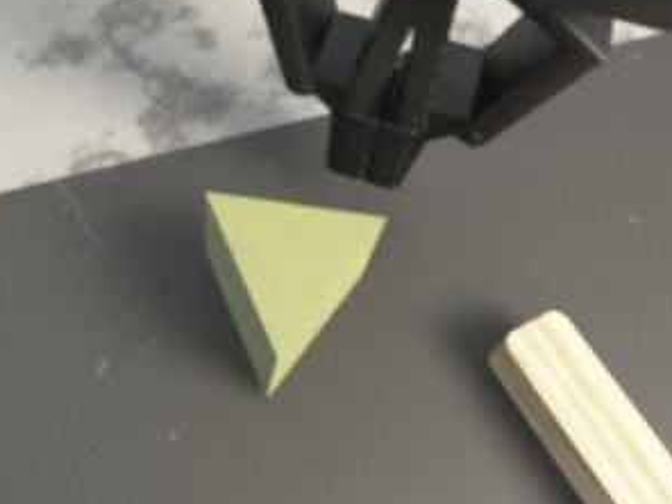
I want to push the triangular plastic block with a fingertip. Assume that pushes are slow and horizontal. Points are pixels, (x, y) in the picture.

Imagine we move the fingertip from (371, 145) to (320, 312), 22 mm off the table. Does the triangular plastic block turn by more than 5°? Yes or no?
Yes
